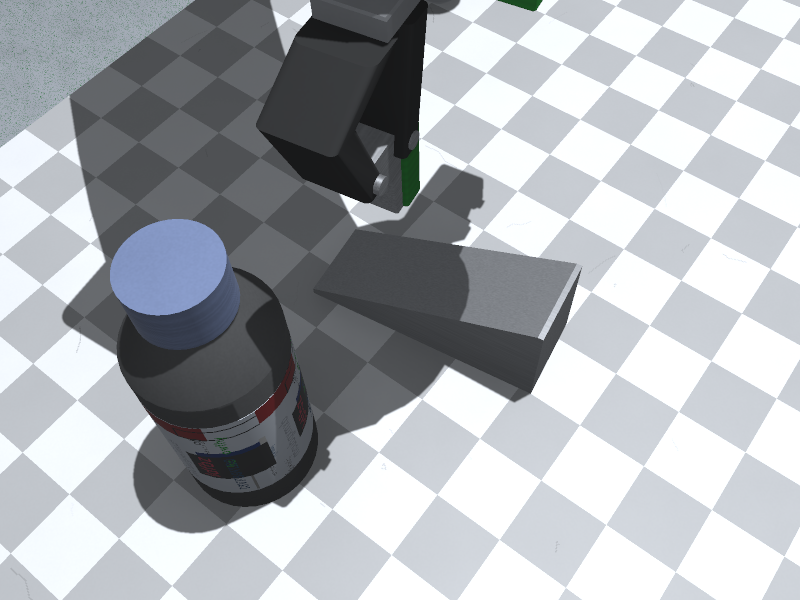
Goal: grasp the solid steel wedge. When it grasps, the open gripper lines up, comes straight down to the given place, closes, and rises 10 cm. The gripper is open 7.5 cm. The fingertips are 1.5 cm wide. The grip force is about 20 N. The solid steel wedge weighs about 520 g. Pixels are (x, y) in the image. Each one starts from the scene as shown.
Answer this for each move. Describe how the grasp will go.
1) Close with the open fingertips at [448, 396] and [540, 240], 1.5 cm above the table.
It's held firmly, and lifts cleanly.
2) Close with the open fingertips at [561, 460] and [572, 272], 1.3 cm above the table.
A finger catches its edge, and pushes it aside.
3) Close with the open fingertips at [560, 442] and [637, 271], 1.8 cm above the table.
The fingers miss it, and close on air.
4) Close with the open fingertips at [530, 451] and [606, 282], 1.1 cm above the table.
It slips out as the fingers close.
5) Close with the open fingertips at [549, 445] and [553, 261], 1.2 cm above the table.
It slips out as the fingers close.
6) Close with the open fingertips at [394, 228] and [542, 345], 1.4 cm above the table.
A finger hits the solid steel wedge on the way in.
